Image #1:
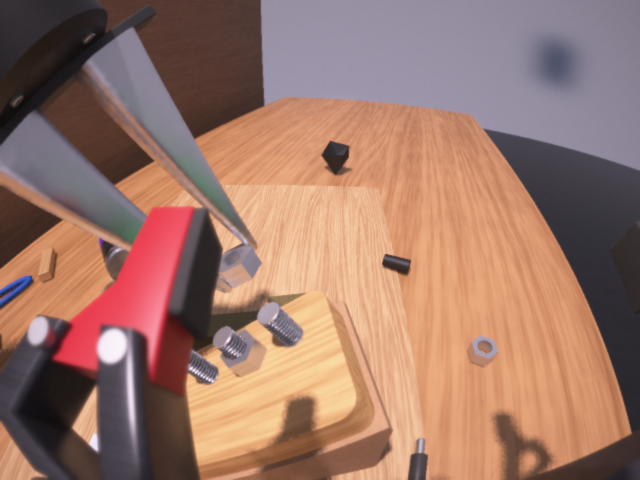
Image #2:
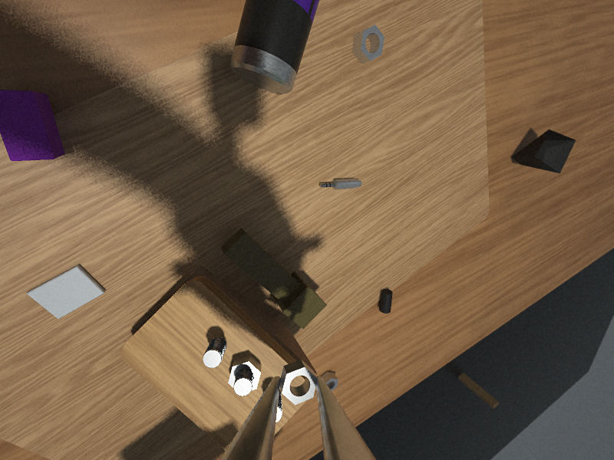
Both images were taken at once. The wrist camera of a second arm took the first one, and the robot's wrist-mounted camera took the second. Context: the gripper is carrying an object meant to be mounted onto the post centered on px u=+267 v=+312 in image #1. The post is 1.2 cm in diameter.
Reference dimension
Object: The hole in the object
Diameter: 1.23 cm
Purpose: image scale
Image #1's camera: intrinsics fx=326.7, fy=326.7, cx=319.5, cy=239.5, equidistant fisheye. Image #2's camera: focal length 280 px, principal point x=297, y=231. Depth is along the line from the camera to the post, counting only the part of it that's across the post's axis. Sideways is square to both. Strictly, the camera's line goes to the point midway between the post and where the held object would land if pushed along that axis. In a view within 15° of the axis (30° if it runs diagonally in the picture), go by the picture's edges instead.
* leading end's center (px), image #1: x=243, y=272
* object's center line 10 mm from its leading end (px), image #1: x=232, y=257
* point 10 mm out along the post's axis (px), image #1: x=253, y=299
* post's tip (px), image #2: x=273, y=414
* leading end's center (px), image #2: x=296, y=376
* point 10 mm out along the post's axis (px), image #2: x=273, y=425
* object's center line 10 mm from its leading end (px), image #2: x=299, y=385
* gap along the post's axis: 5.7 mm
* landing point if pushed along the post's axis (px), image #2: x=295, y=372
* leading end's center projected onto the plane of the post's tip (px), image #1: x=250, y=279
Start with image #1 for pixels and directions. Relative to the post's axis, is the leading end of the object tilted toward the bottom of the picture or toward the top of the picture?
down
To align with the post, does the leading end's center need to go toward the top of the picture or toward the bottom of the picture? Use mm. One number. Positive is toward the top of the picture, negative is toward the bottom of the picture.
-5.4
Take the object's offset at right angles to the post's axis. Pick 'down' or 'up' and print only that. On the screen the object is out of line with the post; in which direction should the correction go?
down
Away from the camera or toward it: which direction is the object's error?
Away from the camera.
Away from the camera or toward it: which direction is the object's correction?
Toward the camera.
